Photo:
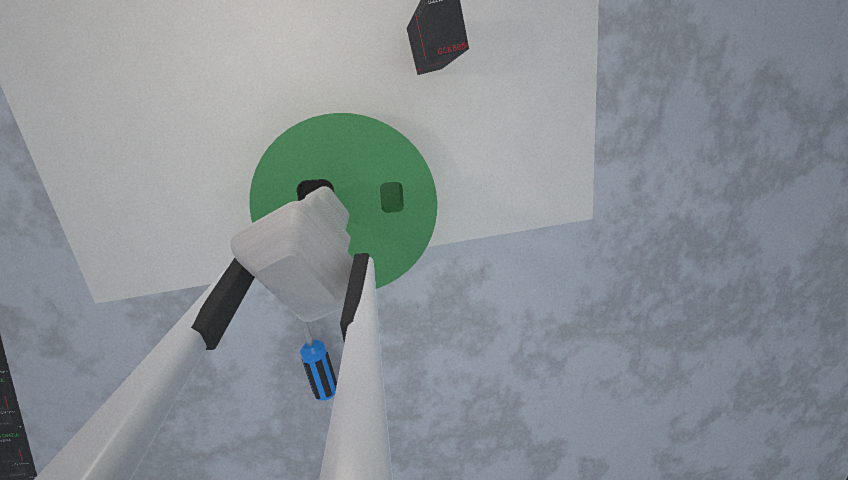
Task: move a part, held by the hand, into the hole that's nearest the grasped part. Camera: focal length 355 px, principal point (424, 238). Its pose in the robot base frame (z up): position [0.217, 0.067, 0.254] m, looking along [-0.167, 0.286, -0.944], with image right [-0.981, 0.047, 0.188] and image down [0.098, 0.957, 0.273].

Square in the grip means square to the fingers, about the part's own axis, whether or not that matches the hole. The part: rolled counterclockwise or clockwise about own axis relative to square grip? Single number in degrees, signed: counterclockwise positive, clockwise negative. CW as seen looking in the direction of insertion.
27.8

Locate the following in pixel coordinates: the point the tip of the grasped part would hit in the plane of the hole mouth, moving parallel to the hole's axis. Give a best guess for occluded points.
(329, 202)

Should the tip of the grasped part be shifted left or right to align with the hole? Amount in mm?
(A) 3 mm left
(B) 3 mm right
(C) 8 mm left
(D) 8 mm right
C

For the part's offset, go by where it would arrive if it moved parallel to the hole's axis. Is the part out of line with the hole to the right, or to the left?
right

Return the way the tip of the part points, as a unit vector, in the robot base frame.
[-0.16, -0.29, -0.94]

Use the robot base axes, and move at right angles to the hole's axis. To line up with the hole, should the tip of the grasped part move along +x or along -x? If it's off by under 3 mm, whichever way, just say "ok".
+x

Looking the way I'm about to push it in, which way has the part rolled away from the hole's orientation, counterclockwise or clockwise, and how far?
Counterclockwise, 27.8°.

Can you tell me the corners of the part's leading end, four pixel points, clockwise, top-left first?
(303, 197), (327, 184), (351, 215), (328, 227)

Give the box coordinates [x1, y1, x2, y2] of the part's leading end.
[303, 184, 351, 227]

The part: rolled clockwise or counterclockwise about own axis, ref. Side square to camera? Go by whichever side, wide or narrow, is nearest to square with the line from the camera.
Clockwise

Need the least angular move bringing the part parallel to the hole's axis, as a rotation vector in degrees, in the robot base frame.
[17, -9, 0]

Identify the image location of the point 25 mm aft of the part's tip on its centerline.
(319, 228)

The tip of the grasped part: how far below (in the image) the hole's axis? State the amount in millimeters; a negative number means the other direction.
-1

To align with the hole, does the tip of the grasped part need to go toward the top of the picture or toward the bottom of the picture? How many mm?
1 mm down

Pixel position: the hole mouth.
(317, 203)

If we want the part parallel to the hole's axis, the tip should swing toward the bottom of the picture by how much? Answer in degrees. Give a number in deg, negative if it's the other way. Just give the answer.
17.5

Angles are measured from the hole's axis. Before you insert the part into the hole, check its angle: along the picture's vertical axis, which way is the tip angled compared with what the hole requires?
Up

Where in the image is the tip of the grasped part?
(327, 206)

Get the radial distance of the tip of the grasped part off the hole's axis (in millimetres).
8
